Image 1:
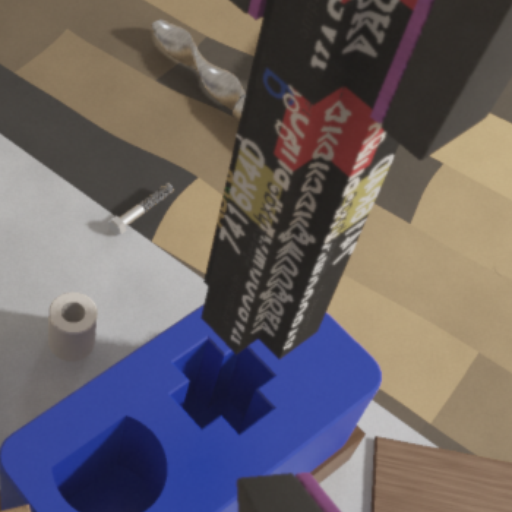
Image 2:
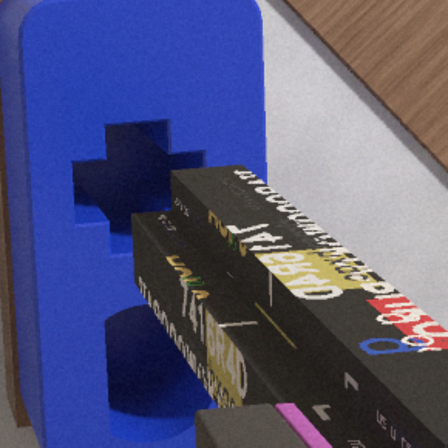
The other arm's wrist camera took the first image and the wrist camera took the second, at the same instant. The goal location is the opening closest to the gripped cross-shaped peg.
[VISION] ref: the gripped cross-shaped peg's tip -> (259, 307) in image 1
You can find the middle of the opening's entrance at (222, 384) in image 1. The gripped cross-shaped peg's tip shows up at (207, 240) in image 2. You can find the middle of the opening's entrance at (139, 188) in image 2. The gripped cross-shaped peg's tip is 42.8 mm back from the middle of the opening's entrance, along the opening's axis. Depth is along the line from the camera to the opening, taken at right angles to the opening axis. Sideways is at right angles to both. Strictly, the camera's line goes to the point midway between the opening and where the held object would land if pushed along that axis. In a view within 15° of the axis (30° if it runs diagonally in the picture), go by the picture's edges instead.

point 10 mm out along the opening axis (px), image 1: (228, 367)
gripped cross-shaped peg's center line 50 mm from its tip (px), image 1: (301, 179)
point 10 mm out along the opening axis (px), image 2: (150, 200)
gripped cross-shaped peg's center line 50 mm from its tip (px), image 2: (304, 346)
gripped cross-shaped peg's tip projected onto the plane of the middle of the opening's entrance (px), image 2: (152, 185)
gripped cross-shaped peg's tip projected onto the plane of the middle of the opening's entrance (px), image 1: (230, 390)

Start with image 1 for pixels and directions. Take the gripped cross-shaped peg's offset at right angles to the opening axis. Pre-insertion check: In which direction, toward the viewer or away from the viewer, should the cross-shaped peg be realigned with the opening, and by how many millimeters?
Away from the viewer, 0.9 mm

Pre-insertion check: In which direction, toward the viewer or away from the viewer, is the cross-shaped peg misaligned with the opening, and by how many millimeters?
Toward the viewer, 0.9 mm

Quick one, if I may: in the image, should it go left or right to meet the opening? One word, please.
left

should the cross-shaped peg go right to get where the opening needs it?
no

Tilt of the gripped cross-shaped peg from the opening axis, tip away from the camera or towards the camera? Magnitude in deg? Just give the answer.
away, 1°

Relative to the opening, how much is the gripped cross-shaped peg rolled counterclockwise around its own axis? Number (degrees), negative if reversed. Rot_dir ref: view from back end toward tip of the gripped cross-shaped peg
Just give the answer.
0

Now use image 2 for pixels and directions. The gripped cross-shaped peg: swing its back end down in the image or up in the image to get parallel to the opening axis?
up
